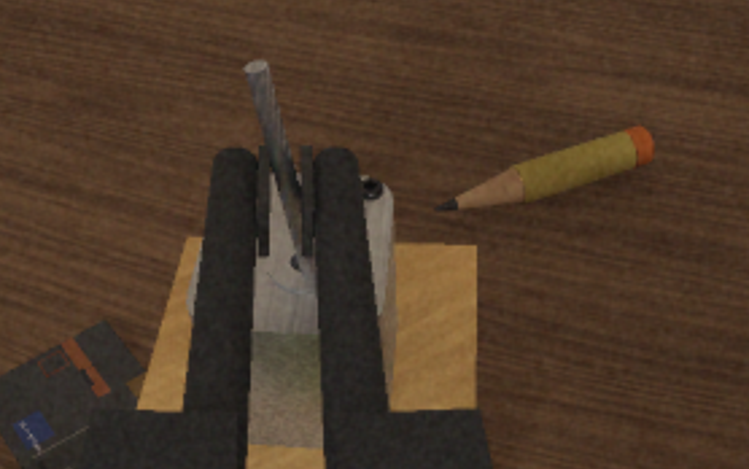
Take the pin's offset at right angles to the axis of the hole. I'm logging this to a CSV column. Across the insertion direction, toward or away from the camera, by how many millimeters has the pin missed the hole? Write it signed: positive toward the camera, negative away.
4.1

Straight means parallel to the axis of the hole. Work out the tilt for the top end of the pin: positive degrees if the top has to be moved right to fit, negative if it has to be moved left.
+6°

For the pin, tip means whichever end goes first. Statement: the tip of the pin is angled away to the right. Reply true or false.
true

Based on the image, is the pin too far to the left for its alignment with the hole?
No

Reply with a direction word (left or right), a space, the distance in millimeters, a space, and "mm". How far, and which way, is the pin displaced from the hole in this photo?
right 1.3 mm

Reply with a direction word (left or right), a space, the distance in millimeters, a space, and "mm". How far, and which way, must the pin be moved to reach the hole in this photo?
left 1.3 mm

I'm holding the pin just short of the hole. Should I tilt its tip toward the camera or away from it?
Away from the camera.

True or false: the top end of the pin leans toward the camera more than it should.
False
